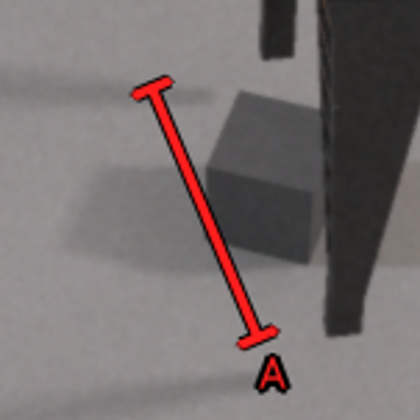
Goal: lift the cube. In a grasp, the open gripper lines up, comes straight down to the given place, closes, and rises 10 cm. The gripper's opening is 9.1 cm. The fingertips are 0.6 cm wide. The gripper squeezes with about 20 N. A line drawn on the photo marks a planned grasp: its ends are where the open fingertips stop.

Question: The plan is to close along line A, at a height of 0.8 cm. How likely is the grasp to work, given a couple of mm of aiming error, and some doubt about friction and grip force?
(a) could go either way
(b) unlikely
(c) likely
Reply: b
